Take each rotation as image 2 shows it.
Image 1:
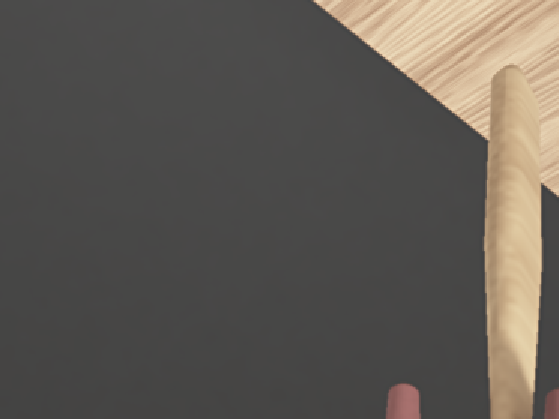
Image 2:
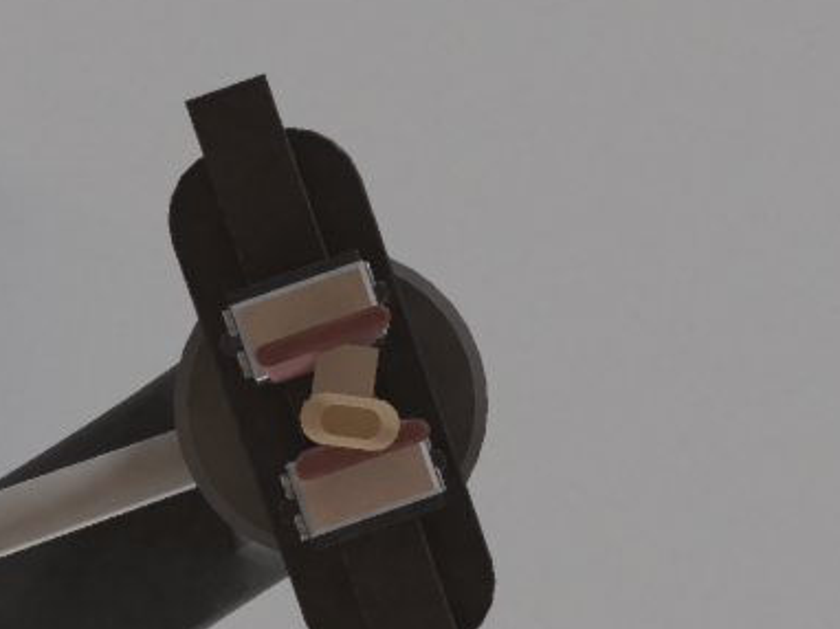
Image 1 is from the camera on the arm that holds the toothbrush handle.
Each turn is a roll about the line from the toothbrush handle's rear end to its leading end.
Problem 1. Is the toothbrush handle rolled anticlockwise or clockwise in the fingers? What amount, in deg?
clockwise, 27°
